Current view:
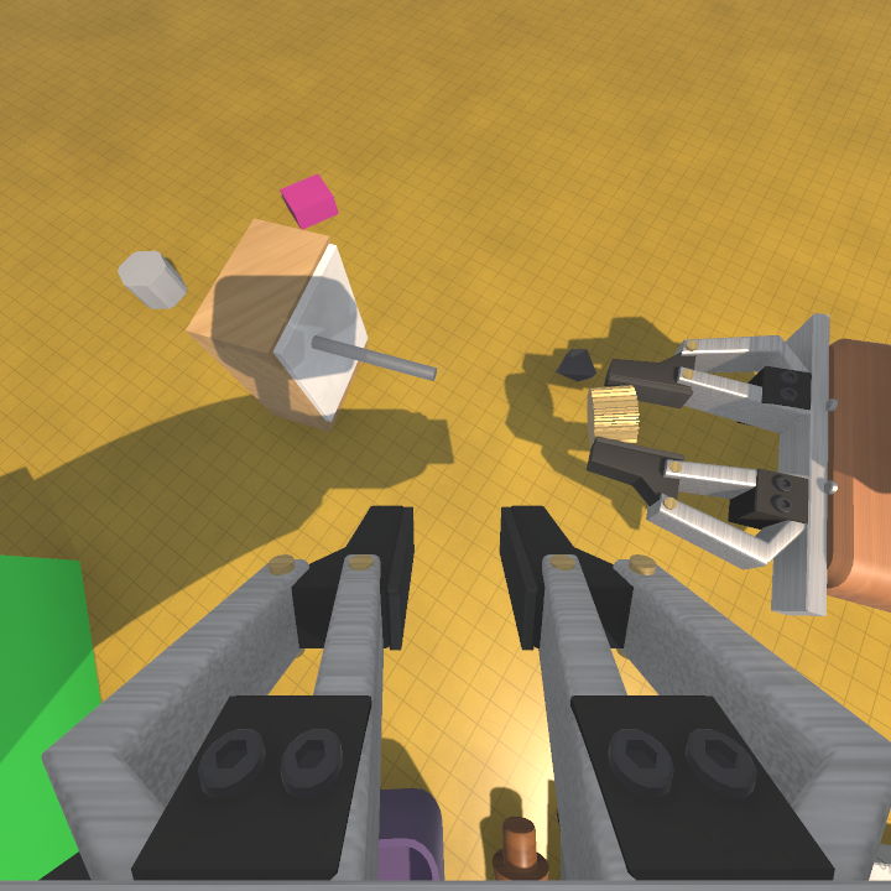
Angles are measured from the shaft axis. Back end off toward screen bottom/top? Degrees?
Toward screen top, 19°
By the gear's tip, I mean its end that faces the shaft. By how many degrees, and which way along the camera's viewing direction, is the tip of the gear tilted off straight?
4° away from the camera
